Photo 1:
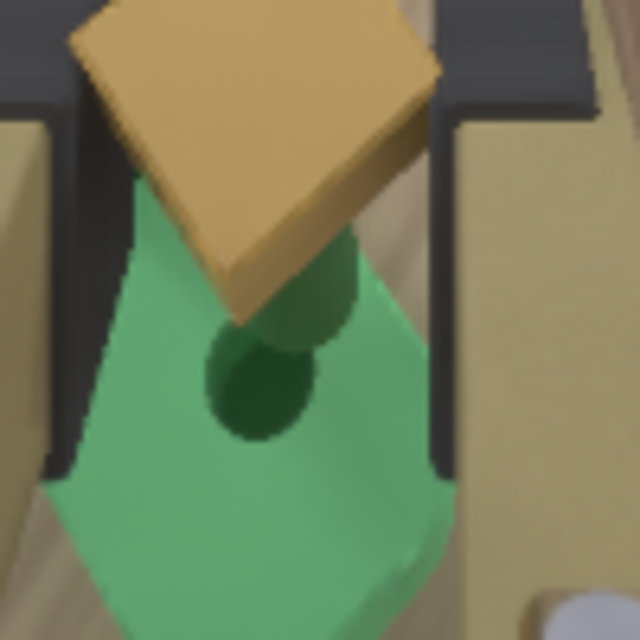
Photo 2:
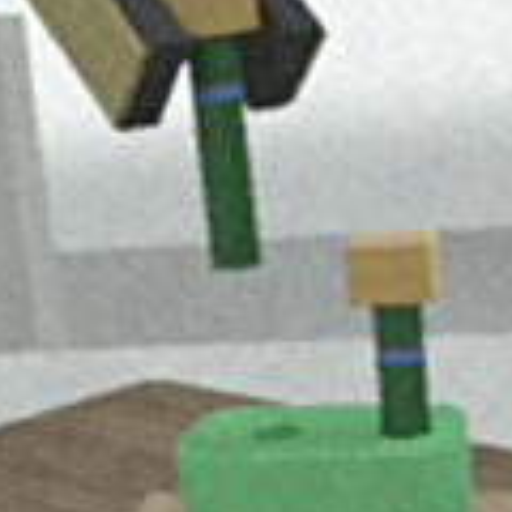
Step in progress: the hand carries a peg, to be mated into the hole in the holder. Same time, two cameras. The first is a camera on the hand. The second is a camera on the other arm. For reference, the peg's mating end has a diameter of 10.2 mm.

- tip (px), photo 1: [298, 279]
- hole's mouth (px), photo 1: [260, 371]
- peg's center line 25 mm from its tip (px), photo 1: [284, 200]
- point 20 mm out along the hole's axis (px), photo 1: [243, 328]
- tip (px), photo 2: [237, 266]
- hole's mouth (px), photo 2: [276, 432]
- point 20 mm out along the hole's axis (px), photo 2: [267, 339]
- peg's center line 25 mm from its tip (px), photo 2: [222, 141]
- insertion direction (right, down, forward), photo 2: [0.11, 0.95, 0.28]
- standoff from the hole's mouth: 36 mm
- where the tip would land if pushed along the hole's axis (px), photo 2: [254, 440]
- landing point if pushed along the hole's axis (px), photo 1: [320, 365]
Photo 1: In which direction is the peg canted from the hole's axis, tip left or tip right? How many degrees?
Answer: left, 1 degree
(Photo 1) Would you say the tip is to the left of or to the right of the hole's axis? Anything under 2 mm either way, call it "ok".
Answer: right
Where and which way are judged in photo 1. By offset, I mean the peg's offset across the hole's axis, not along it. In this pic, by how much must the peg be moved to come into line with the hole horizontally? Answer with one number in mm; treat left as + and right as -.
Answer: +6 mm
